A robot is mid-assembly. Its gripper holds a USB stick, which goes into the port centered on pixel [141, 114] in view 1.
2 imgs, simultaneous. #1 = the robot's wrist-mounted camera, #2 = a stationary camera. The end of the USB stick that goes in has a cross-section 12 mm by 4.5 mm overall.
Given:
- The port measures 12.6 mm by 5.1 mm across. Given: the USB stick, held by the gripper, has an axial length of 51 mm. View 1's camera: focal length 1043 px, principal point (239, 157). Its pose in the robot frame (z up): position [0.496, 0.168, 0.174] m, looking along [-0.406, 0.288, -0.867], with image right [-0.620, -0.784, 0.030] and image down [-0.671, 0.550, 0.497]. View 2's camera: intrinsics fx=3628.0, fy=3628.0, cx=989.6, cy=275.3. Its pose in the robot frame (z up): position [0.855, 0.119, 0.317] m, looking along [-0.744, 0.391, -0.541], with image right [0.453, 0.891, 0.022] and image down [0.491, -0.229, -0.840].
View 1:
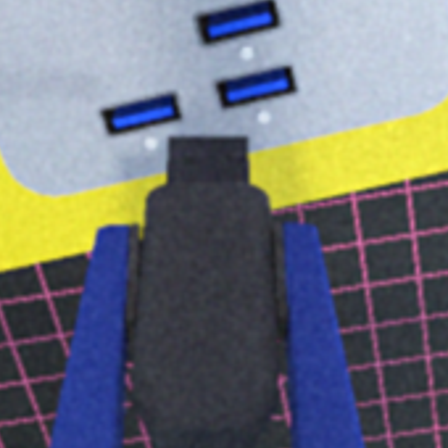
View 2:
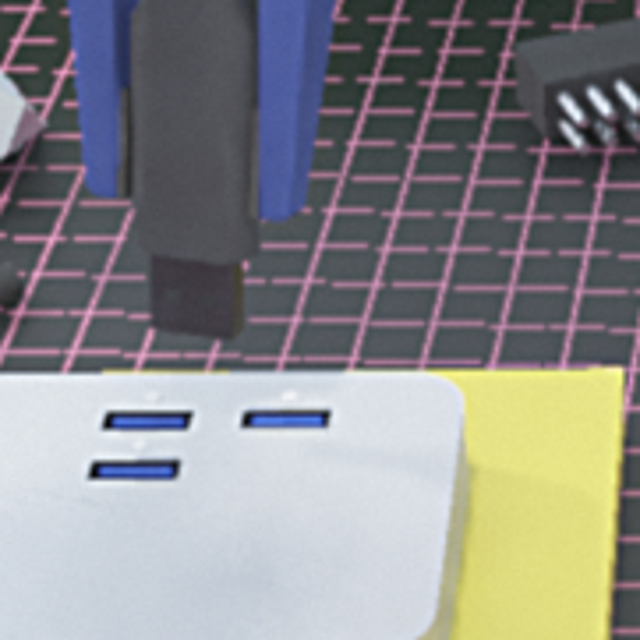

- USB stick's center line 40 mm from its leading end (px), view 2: (197, 54)
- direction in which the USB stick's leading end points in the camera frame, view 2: [-0.08, 0.93, 0.35]
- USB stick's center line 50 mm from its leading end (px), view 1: (204, 437)
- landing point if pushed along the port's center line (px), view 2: (206, 417)
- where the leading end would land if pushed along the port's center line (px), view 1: (208, 102)
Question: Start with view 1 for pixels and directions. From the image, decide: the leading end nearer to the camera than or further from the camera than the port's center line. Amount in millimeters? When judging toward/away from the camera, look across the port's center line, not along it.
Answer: nearer, 2.9 mm
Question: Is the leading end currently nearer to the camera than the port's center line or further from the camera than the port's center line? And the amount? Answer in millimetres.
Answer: nearer, 2.9 mm
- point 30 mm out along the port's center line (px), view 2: (267, 238)
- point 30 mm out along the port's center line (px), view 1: (130, 215)
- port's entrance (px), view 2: (285, 419)
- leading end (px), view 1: (208, 146)
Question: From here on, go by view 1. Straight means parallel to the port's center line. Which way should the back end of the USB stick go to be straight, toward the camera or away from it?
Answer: Toward the camera, by 12°.
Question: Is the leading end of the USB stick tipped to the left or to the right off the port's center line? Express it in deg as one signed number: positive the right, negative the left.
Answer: 0
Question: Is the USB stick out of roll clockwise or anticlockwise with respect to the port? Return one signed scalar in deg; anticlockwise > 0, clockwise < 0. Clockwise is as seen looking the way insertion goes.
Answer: -15
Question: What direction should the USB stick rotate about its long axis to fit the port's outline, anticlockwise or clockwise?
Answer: anticlockwise
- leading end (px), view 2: (196, 331)
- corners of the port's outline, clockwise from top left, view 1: (99, 110), (174, 92), (183, 119), (108, 136)
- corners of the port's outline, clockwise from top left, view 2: (242, 409), (333, 408), (329, 429), (238, 430)
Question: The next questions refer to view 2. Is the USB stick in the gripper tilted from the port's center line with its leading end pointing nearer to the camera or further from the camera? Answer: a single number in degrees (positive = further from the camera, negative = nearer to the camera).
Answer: -11
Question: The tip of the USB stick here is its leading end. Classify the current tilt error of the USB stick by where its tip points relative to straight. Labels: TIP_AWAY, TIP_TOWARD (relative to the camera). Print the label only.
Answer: TIP_TOWARD
